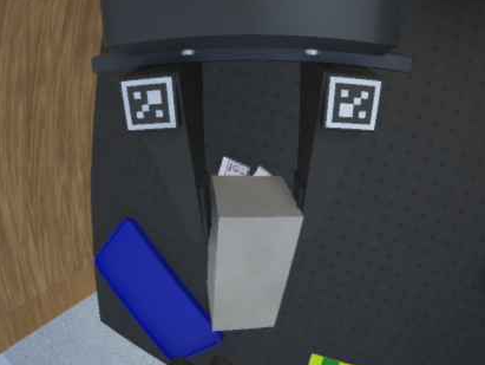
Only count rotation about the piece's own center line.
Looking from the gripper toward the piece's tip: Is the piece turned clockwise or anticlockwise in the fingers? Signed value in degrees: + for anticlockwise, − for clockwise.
+11
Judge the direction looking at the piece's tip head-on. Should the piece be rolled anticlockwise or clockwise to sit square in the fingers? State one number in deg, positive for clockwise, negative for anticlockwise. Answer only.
-11
